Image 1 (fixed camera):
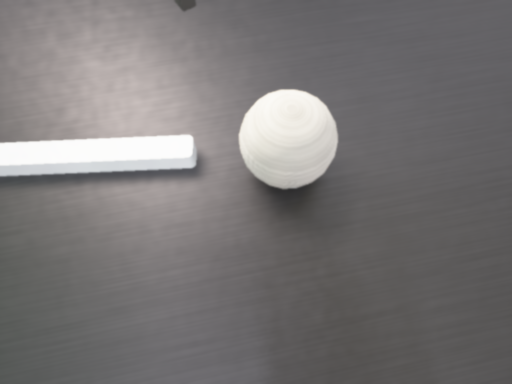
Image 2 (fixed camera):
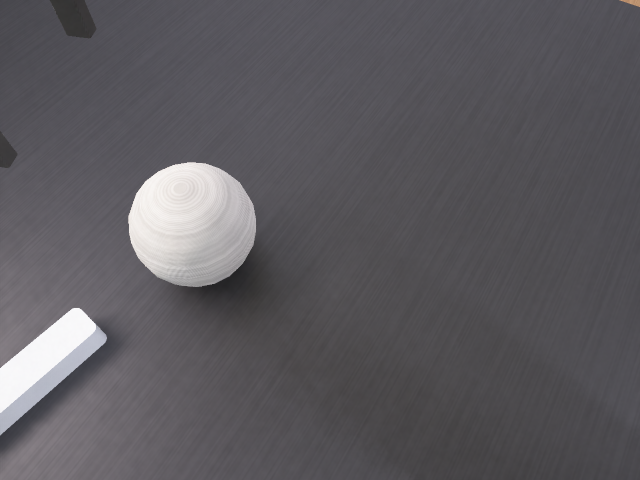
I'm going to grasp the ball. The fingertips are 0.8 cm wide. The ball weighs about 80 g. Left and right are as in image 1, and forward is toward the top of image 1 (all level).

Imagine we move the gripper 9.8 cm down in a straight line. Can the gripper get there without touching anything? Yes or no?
Yes
